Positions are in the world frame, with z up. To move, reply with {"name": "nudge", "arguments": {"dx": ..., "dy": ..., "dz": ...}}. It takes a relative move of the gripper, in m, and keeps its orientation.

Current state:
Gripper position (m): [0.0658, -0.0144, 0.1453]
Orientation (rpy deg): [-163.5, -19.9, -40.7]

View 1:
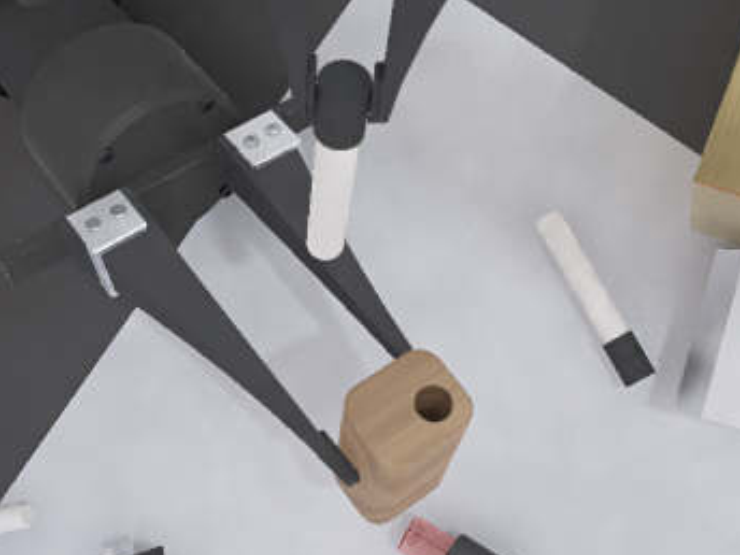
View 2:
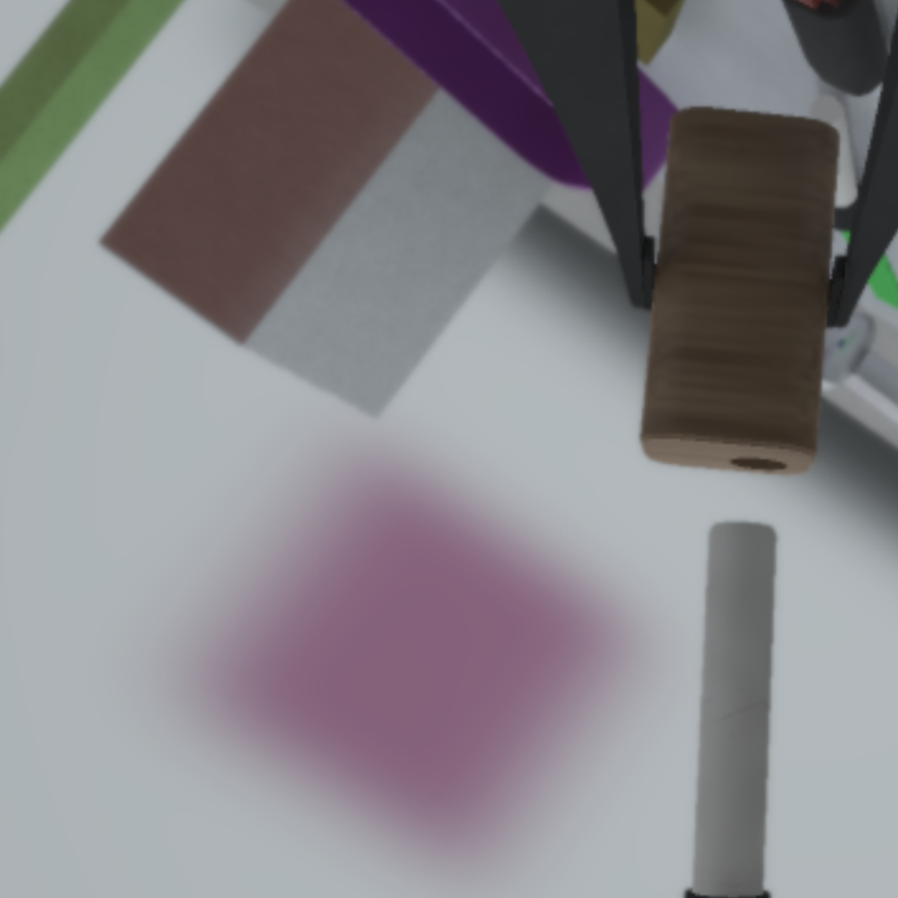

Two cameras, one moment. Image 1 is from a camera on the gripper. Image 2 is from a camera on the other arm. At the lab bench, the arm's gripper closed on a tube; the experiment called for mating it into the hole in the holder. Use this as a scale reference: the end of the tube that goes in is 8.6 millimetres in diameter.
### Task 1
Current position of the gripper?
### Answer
[0.0658, -0.0144, 0.1453]
